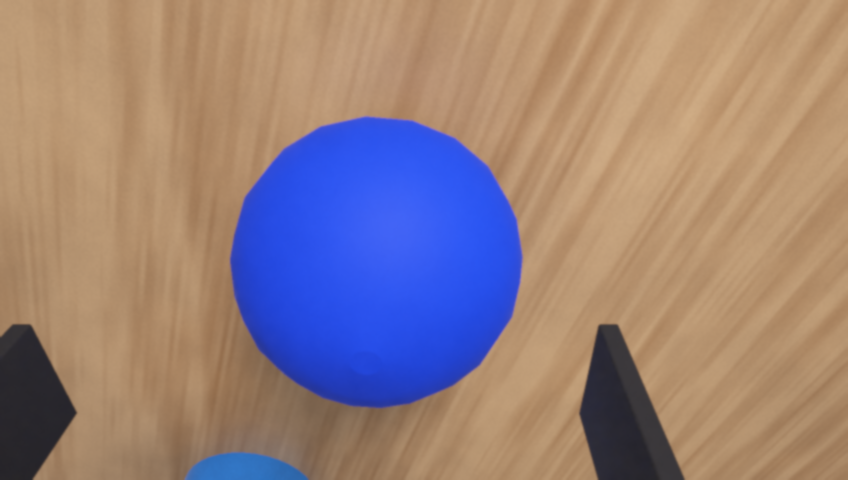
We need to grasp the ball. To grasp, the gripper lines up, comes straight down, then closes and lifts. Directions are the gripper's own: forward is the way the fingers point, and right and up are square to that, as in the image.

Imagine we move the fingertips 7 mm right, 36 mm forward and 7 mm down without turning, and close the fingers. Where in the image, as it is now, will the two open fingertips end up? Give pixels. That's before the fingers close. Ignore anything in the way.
[177, 282] and [574, 281]

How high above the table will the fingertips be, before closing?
45 mm

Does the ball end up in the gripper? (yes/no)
yes
